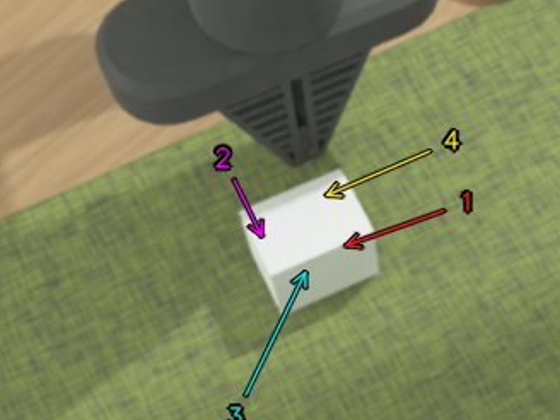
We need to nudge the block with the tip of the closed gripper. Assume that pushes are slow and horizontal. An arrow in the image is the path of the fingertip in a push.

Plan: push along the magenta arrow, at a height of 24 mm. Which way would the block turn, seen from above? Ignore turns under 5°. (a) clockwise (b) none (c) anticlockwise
c
